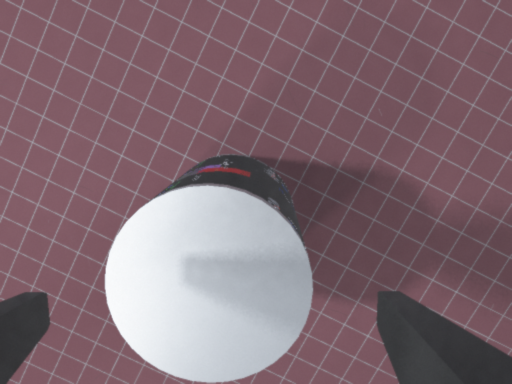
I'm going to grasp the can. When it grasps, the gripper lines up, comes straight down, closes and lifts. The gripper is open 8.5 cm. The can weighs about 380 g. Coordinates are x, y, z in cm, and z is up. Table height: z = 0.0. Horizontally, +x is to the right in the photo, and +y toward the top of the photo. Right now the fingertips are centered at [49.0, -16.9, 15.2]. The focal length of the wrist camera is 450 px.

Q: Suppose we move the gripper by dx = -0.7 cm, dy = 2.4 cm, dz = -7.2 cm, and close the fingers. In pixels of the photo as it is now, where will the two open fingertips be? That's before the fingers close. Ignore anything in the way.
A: [110, 175] and [318, 173]

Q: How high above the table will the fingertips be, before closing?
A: 8.0 cm

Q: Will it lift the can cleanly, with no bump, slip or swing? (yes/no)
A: no

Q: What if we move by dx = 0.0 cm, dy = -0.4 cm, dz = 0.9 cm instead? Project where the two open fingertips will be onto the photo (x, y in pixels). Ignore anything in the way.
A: [32, 338] and [385, 337]

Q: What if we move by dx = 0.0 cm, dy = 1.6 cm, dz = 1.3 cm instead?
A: [15, 267] and [395, 265]
